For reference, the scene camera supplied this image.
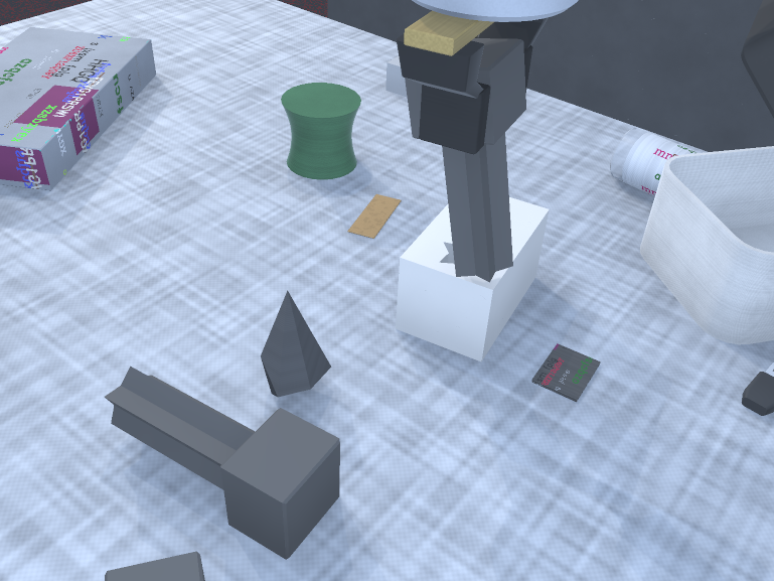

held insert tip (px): [482, 266]
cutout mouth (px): [465, 255]
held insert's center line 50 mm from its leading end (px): [474, 169]
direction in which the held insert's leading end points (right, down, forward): [0.13, 0.83, 0.54]
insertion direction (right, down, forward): [-0.05, 0.78, 0.63]
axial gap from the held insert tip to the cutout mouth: 10 mm
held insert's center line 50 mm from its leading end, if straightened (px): [496, 174]
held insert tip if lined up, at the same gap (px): [467, 238]
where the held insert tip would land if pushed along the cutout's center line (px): [480, 283]
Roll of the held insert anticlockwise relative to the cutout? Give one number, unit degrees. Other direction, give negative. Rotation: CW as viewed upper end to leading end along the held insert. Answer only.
0
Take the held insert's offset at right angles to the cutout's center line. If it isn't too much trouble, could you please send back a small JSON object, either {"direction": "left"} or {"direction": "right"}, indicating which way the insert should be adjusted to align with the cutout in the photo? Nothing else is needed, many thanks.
{"direction": "left"}
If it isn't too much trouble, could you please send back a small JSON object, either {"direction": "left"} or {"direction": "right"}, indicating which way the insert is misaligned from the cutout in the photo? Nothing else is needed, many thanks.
{"direction": "right"}
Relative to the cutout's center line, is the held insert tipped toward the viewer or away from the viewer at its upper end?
away
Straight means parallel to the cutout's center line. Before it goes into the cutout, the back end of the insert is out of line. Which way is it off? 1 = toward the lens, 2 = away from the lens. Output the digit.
2
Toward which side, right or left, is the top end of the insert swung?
left
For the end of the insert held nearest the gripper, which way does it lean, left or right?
left
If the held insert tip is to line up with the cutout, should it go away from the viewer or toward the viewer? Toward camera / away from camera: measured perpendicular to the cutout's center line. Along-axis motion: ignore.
away
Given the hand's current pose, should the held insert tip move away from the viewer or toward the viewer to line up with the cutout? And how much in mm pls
away, 21 mm
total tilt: 12°
